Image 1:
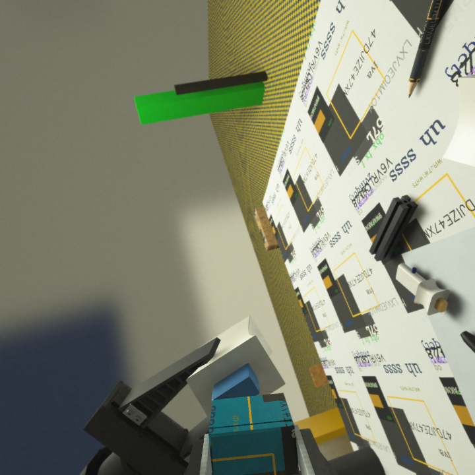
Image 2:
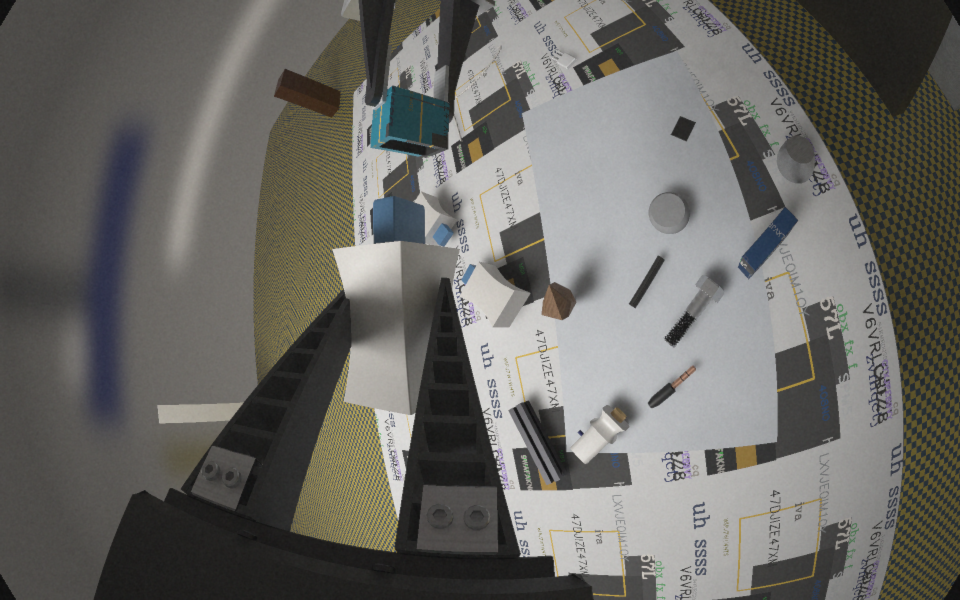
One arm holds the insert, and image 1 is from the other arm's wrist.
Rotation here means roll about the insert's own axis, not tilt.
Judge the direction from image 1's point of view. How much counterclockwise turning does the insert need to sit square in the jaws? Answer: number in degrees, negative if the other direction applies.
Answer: 21
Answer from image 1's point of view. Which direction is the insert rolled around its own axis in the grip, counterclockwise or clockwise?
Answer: Clockwise
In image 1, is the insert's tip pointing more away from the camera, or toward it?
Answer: Toward
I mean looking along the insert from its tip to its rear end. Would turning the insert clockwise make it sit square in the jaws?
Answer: No
